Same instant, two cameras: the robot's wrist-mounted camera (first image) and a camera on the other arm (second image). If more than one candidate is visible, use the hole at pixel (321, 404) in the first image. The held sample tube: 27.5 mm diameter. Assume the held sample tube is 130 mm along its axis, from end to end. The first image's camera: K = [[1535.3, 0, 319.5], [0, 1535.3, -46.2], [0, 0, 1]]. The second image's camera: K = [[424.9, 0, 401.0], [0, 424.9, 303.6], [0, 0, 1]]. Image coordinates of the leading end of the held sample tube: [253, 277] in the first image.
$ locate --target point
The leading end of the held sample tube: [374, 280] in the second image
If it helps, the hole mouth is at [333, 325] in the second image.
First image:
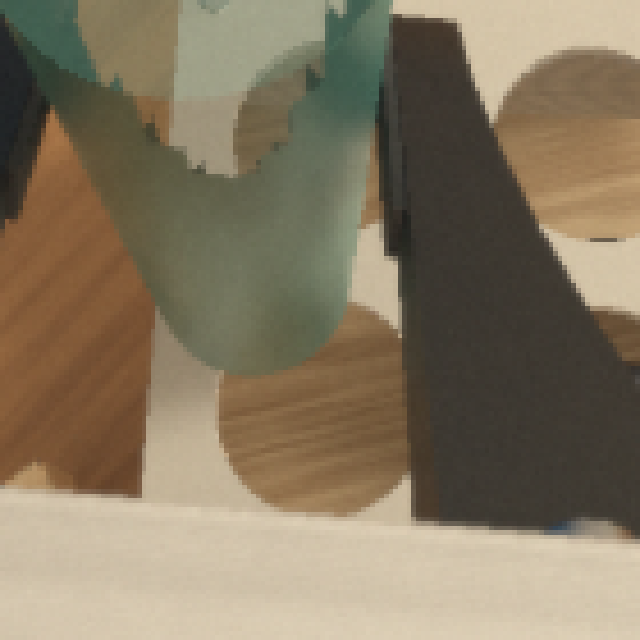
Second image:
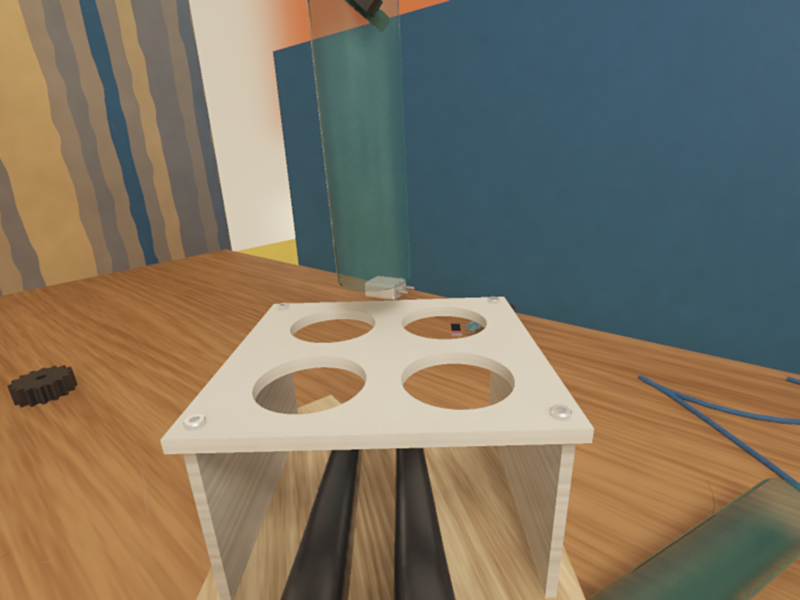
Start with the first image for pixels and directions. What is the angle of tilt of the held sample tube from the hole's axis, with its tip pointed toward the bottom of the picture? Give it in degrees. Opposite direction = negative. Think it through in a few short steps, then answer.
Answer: Tip at [253, 277]
50 mm back along its center line: [239, 192]
If it were straight, that would be at [225, 185]
The difference has a component of 7.2 px toward the bottom of the picture
At about 8.81 px/mm, that's 7.2 / 8.81 = 0.8 mm
Its rear end leans asin(0.8 / 50) = 1° that way, so its tip points toward the top of the picture
Answer: -1
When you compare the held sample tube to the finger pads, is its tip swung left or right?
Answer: Right
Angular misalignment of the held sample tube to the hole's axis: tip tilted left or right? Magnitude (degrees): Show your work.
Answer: Tip at [253, 277]
50 mm back along its center line: [239, 192]
If it were straight, that would be at [225, 185]
The difference has a component of 14.2 px right
At about 8.99 px/mm, that's 14.2 / 8.99 = 1.6 mm
Its rear end leans asin(1.6 / 50) = 2° that way, so its tip points left
Answer: Left, 2°
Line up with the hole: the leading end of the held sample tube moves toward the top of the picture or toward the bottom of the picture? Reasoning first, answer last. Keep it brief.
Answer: Tip at [253, 277], hole at [321, 404]
Gap along the axis ≈ 13.7 mm
Pushed straight in, it lands at [259, 295]
Its miss has a component of 109.0 px toward the top of the picture
Scale that way ≈ 6.93 px/mm
Offset = 109.0 / 6.93 = 15.7 mm
Answer: Down
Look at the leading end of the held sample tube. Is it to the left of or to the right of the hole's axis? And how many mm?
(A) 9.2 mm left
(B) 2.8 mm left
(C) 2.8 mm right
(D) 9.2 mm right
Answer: A
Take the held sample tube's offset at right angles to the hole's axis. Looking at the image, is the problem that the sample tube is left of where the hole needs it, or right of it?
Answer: It's left of it.
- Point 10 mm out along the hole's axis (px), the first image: [319, 395]
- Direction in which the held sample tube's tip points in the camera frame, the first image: [-0.01, 0.38, 0.92]
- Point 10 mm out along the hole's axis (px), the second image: [330, 299]
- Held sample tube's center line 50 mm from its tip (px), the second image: [363, 138]
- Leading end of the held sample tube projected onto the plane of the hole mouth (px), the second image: [376, 314]
